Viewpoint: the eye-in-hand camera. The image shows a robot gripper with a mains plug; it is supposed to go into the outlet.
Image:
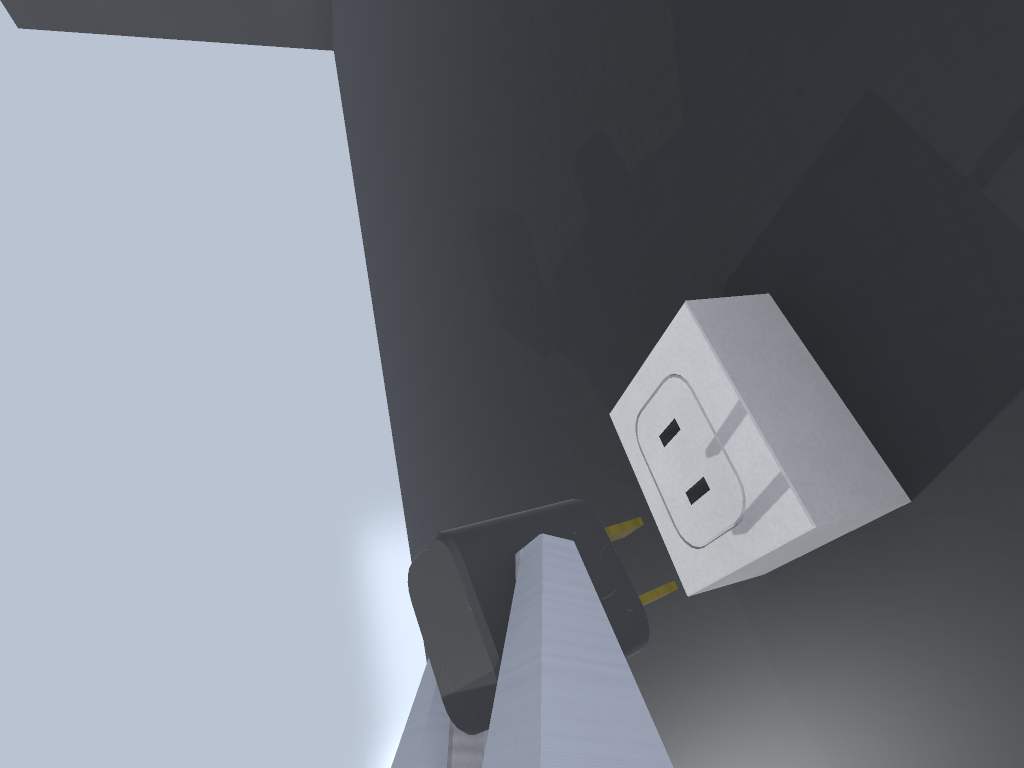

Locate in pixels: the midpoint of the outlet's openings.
(682, 461)

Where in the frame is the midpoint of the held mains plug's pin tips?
(649, 557)

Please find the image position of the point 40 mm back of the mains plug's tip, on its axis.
(473, 623)

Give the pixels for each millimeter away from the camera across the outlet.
3.0

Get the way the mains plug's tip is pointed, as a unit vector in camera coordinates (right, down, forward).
[0.80, -0.06, 0.60]

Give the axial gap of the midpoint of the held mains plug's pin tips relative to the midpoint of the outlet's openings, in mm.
9 mm

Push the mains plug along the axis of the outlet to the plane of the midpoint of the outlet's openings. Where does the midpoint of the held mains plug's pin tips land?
(690, 546)

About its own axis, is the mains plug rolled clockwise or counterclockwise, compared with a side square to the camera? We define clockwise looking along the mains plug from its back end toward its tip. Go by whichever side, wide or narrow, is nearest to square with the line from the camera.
Counterclockwise

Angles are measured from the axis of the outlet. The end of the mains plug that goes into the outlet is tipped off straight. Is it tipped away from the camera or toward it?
away

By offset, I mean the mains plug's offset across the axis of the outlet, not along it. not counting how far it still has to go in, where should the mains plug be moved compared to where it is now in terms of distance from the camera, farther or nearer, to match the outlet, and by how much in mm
nearer, 6 mm

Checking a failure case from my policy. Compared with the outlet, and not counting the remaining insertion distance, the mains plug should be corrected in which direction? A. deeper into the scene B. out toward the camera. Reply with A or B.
B
